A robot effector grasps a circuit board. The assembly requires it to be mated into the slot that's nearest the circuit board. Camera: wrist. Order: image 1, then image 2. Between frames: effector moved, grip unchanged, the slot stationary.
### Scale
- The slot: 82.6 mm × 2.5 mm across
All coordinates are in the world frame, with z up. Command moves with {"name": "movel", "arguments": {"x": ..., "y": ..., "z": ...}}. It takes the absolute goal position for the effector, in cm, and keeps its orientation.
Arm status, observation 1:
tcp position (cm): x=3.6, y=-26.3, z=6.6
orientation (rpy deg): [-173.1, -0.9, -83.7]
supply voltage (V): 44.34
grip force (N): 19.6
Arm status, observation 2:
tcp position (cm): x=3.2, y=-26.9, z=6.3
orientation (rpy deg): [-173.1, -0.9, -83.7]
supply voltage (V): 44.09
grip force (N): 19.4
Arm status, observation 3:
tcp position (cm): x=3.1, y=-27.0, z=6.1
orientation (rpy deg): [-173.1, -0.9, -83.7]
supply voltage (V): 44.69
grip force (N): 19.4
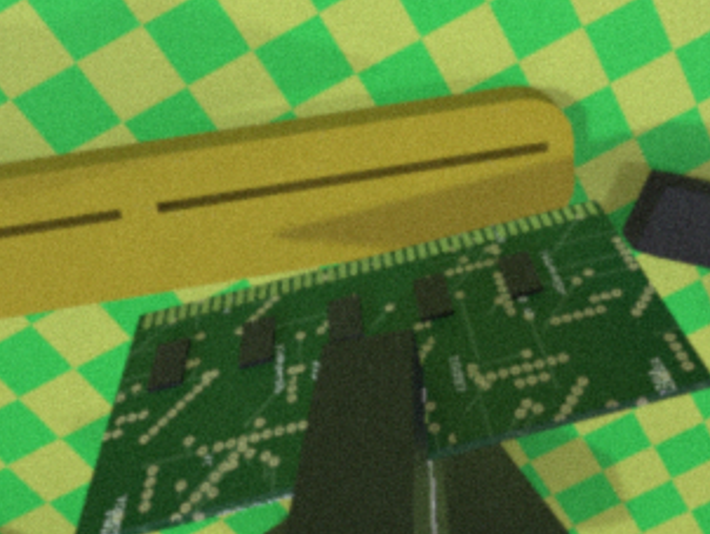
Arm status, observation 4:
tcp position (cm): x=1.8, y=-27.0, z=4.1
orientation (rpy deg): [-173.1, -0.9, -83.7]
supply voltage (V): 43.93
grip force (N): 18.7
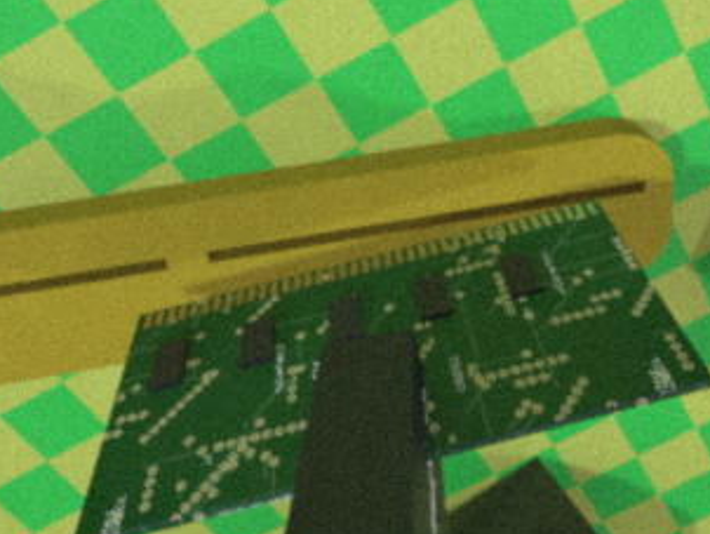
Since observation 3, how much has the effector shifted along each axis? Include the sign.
x=-1.3, y=0.0, z=-2.0

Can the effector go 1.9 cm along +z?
{"name": "movel", "arguments": {"x": 1.8, "y": -27.0, "z": 6.0}}
